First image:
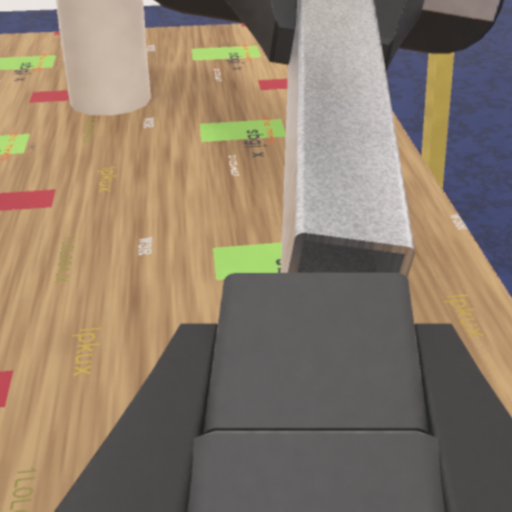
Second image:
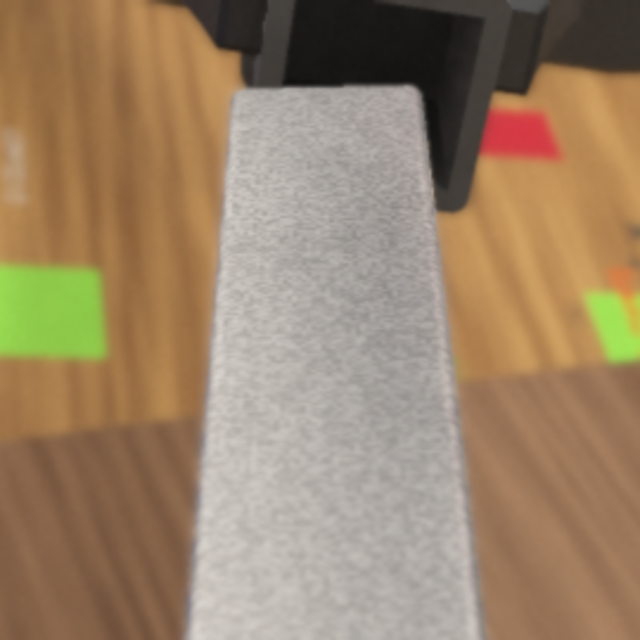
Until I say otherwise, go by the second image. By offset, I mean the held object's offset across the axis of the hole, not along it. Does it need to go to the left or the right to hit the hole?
right
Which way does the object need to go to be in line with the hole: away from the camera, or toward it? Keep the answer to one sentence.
It needs to go toward the camera.
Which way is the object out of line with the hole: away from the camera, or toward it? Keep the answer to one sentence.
It is out of line away from the camera.
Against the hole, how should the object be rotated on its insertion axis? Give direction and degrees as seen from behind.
Clockwise 10°
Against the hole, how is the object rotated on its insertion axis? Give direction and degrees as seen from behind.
Anticlockwise 10°
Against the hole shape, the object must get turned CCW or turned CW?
CW
